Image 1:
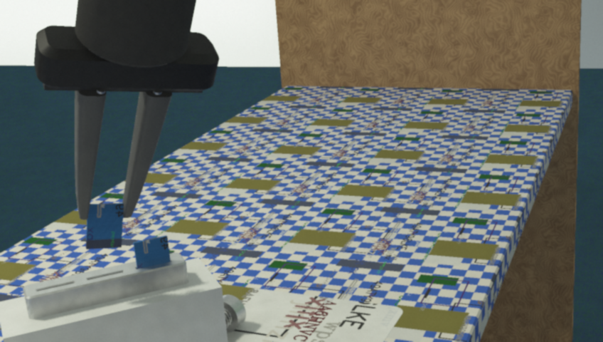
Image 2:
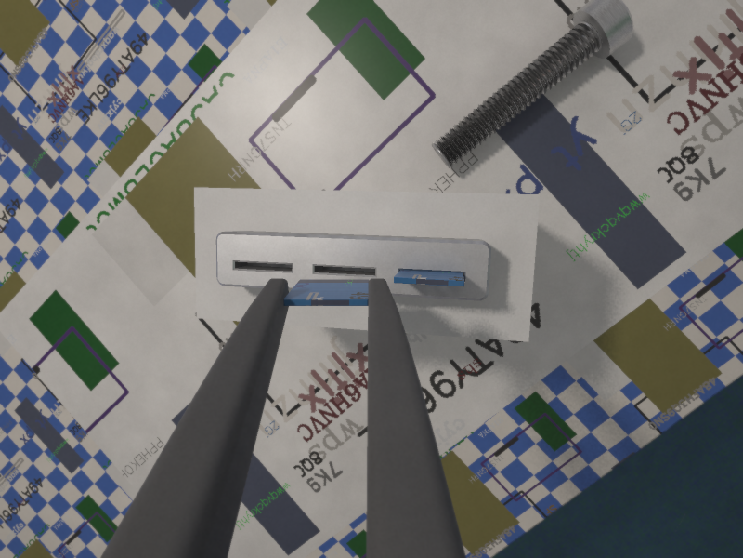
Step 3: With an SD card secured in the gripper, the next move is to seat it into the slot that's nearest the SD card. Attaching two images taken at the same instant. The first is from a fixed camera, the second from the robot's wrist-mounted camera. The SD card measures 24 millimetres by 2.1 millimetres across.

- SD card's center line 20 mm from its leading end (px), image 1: x=104, y=220
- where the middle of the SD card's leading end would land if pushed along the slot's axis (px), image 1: x=107, y=275
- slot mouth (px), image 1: x=105, y=275
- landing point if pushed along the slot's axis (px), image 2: x=347, y=275

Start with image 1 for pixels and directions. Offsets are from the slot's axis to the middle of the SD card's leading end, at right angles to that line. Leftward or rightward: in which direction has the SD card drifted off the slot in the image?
Rightward

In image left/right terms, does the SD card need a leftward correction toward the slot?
Yes
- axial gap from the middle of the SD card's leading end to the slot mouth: 20.6 mm
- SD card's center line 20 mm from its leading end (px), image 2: x=329, y=293

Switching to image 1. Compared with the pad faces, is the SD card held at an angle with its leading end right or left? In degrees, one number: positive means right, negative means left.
0
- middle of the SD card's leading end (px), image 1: x=103, y=247
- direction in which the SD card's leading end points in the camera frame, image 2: [0.00, -0.17, 0.99]
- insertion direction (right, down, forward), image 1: [0.07, 0.95, 0.30]
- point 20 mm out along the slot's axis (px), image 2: x=331, y=277

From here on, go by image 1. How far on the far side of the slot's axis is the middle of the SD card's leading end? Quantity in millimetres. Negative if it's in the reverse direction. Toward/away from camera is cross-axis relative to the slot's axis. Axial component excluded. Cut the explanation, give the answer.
-1.5

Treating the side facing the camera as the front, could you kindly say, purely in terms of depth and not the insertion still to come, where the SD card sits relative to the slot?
In front of it

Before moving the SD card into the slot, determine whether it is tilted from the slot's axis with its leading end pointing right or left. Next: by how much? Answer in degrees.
left, 10 deg

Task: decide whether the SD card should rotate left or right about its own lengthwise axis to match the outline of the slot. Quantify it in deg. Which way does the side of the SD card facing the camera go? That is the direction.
left, 1 deg
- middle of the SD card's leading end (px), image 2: x=334, y=282
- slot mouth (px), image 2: x=344, y=270

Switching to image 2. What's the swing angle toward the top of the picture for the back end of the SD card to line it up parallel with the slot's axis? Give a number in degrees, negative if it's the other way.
3

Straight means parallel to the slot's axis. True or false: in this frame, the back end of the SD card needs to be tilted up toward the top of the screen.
True
